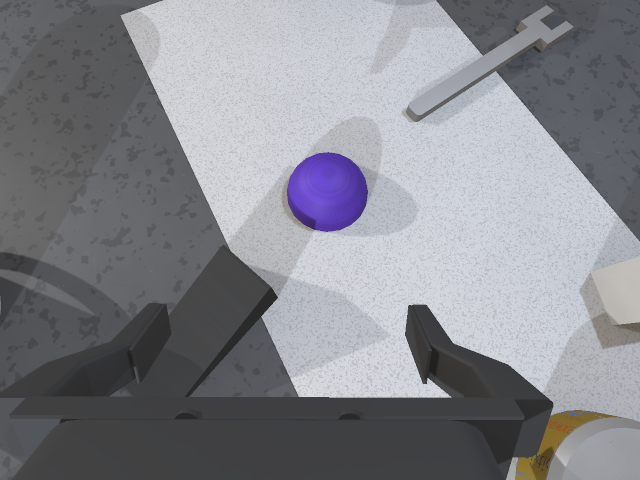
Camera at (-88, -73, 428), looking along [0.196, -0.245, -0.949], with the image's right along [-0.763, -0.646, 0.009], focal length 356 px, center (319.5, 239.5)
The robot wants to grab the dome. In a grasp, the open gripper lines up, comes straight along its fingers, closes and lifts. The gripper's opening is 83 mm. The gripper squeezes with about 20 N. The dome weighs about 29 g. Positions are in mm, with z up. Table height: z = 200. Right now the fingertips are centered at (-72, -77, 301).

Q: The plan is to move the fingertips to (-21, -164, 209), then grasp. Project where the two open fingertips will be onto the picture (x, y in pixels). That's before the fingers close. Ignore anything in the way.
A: (266, 184) and (387, 185)

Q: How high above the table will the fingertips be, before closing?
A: 9 mm

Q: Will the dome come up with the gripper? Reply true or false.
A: true

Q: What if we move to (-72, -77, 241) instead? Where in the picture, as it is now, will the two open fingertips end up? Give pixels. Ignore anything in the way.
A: (215, 331) and (378, 331)

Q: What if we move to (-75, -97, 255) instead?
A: (241, 300) and (412, 301)

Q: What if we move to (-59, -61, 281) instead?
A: (136, 332) and (344, 333)

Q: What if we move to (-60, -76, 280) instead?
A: (169, 305) and (369, 306)
